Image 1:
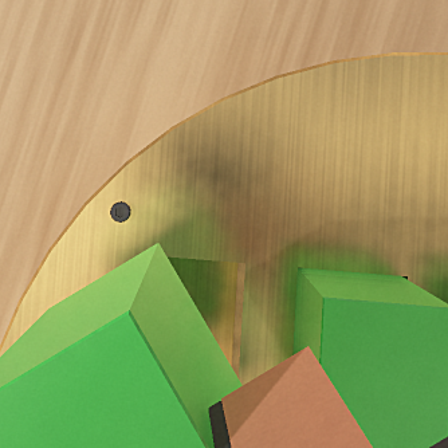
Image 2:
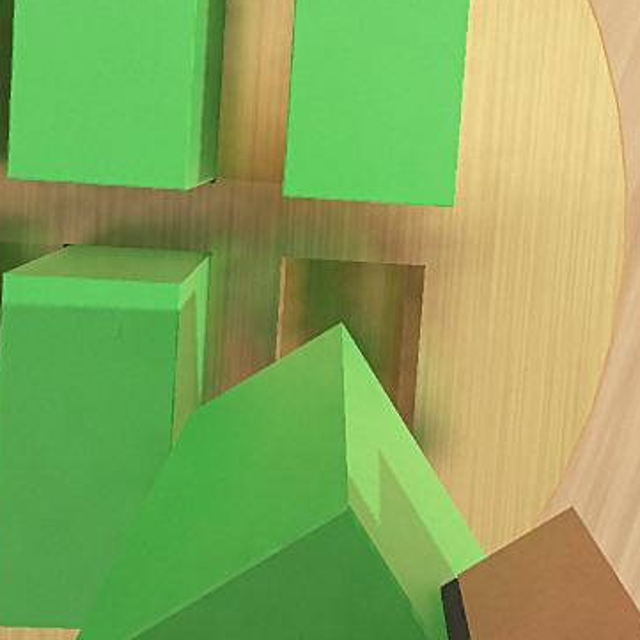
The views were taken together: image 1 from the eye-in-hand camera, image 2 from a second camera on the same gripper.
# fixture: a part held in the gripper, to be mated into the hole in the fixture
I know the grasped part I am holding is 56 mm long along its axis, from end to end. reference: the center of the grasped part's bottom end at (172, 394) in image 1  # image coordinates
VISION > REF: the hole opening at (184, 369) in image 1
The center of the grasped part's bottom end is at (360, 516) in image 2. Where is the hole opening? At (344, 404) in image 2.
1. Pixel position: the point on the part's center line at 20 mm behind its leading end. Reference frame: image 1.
(168, 441)

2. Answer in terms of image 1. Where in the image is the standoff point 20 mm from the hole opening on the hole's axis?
(181, 402)

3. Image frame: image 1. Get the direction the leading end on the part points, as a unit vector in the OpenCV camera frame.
[0.05, 0.08, 1.00]

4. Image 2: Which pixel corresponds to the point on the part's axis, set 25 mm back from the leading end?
(367, 621)

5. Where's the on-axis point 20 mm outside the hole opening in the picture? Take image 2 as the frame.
(347, 445)

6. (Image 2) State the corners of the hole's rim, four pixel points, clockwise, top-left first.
(282, 256), (425, 265), (404, 546), (263, 541)

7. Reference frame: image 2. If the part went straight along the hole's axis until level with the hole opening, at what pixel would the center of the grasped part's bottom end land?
(351, 436)

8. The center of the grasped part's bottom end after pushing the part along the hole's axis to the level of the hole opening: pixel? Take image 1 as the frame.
(178, 344)

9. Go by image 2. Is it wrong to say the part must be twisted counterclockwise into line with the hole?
Yes

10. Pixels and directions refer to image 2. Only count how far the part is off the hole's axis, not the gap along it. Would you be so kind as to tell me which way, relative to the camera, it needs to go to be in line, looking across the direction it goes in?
Toward the camera

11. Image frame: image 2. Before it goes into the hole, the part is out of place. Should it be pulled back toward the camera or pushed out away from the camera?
Pulled back

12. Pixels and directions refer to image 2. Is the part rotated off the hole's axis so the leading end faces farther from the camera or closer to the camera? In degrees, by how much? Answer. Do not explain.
Closer, 0.6°

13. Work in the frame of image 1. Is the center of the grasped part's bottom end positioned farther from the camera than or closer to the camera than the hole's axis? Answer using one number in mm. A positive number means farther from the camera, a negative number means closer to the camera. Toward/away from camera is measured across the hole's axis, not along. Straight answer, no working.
-5
